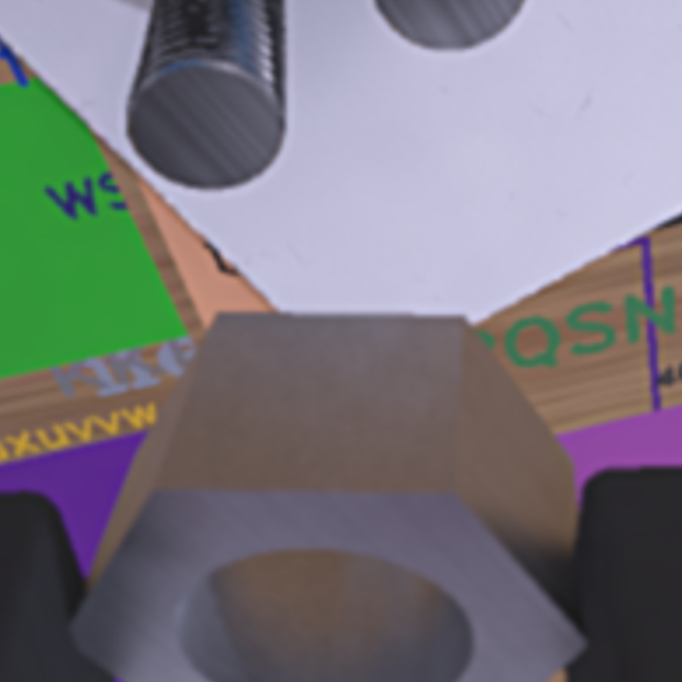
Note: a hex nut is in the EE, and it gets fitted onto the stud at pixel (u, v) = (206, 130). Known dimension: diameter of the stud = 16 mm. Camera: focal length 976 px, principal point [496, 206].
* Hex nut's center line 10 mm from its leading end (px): [334, 584]
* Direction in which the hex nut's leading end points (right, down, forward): [0.00, -0.57, 0.82]
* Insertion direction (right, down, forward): [-0.17, -0.58, 0.79]
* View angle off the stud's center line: 32 deg
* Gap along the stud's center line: 0.0431 m
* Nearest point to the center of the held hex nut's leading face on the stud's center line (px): [166, 473]
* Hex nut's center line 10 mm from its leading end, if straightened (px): [365, 585]
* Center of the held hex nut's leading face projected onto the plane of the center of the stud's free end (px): [330, 125]
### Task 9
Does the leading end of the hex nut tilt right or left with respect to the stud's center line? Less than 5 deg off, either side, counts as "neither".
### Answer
Right
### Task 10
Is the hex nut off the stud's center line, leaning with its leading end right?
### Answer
Yes
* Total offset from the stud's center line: 0.0123 m
